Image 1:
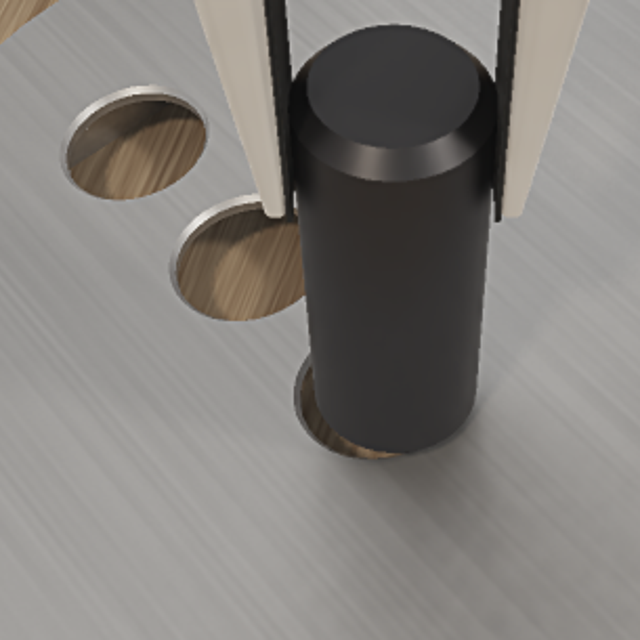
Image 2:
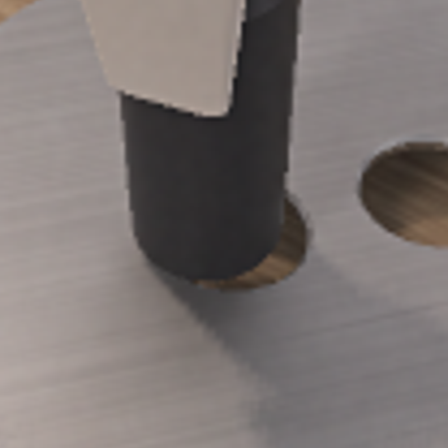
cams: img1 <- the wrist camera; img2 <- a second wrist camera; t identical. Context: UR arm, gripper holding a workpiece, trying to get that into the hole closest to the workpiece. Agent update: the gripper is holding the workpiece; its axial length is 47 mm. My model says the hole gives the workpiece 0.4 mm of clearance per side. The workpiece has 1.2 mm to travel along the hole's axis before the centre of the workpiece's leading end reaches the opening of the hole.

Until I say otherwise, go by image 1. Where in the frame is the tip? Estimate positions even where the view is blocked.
(395, 396)
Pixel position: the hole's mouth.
(379, 386)
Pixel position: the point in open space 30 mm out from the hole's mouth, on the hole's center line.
(338, 210)
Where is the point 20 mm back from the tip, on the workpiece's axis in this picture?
(394, 283)
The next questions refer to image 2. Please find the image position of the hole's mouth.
(231, 229)
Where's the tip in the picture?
(207, 228)
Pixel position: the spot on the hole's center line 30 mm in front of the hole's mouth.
(245, 41)
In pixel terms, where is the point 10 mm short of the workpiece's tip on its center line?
(207, 178)
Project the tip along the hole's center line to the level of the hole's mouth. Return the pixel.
(207, 234)
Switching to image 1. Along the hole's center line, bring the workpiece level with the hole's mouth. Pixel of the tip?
(396, 402)
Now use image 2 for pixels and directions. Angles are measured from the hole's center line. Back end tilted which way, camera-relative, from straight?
Toward the camera.
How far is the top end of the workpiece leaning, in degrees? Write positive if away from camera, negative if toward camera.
-7.3°
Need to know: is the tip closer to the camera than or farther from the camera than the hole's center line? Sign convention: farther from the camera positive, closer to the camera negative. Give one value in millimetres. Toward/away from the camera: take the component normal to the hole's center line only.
-1.4
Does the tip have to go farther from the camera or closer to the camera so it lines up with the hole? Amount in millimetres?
1.4 mm farther
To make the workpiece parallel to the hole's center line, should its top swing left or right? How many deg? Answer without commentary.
2.1 deg right
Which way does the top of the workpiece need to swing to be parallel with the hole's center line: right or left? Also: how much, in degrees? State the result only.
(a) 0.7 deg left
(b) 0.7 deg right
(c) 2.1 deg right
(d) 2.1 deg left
c
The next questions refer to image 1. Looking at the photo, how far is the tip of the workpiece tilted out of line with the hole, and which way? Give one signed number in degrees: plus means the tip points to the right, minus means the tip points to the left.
-7.5°
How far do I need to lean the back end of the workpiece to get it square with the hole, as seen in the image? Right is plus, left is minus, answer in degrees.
-7.5°
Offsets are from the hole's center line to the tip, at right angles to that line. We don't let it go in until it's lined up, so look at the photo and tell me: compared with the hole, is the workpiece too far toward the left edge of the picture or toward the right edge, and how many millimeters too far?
Toward the right edge, 1.8 mm
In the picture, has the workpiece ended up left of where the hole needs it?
No
